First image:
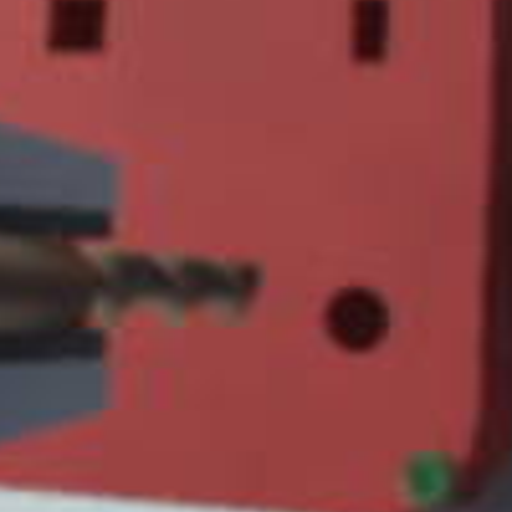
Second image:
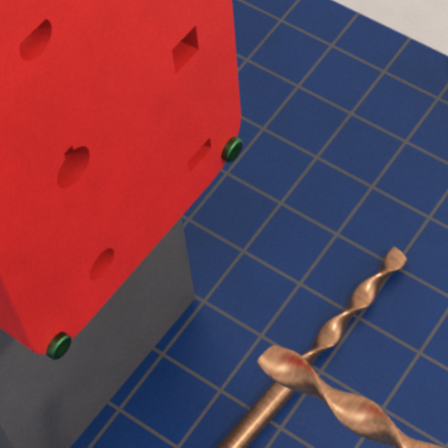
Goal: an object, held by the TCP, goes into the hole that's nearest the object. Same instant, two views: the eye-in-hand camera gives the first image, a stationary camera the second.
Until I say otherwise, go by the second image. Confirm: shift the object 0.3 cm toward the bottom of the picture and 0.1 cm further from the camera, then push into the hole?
Yes. It's already straight, so go ahead.
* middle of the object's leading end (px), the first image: [239, 293]
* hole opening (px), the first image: [356, 319]
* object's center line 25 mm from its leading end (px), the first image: [158, 289]
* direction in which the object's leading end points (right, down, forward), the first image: [0.34, 0.13, 0.93]
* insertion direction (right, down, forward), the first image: [0.34, 0.13, 0.93]
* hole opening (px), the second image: [102, 264]
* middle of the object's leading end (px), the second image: [266, 354]
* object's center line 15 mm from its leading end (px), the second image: [330, 395]
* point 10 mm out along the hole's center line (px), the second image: [139, 288]
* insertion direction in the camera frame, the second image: [-0.81, -0.49, 0.33]
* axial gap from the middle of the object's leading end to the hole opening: 4.0 cm
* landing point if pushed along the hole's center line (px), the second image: [107, 251]
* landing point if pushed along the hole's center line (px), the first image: [339, 298]
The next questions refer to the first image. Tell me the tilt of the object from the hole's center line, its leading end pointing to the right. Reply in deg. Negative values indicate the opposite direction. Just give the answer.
0.0
